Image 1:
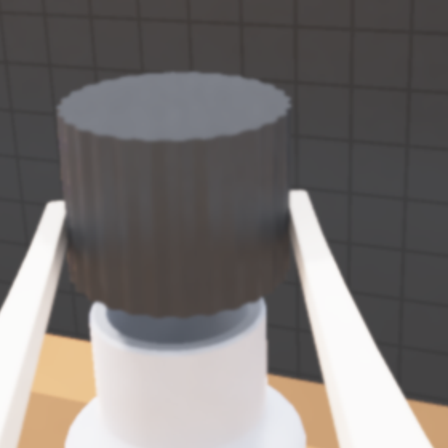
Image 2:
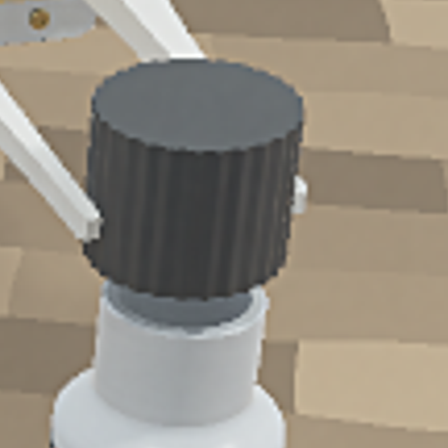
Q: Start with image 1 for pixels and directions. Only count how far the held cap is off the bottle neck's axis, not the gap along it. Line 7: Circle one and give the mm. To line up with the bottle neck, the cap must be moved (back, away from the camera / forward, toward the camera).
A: Back, away from the camera, 1.0 mm

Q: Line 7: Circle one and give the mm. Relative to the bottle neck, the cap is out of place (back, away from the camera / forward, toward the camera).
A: Forward, toward the camera, 1.0 mm

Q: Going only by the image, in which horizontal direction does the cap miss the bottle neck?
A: Rightward

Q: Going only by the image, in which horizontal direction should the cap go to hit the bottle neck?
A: Leftward
